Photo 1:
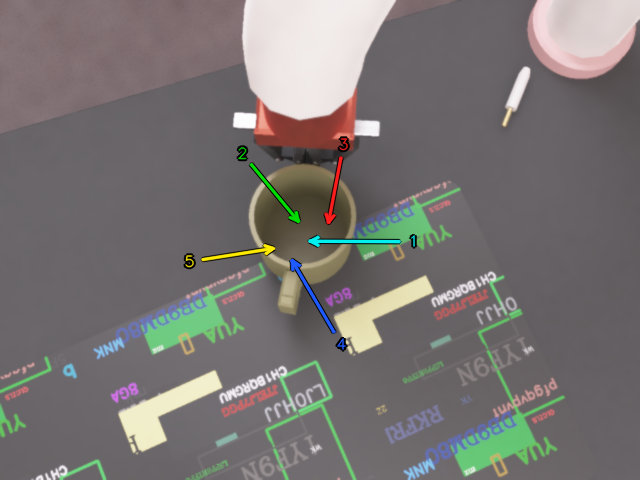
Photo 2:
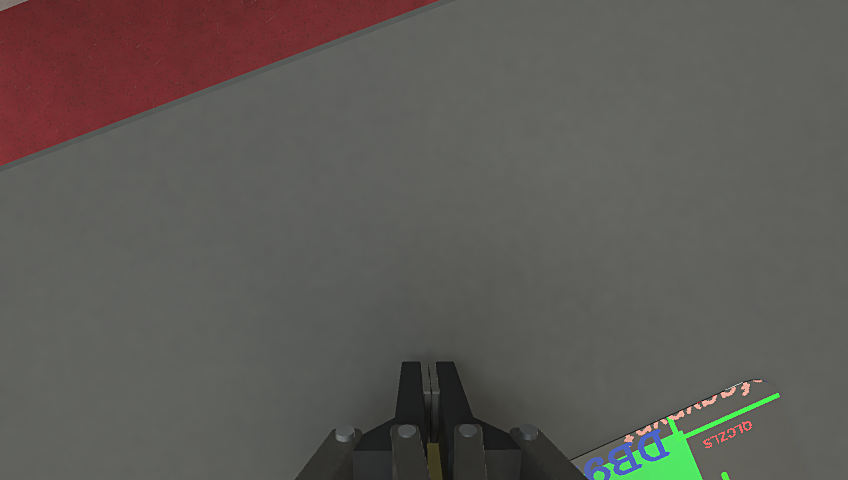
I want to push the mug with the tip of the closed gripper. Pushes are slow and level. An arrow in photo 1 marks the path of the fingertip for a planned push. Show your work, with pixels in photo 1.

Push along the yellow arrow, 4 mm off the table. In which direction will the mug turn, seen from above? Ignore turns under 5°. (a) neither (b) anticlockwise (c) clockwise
Center of mass: (302, 236)
Path: (202, 259) to (273, 248)
The line of the push goes through the center of mass.
That leaves almost no lever to turn it.
Answer: a
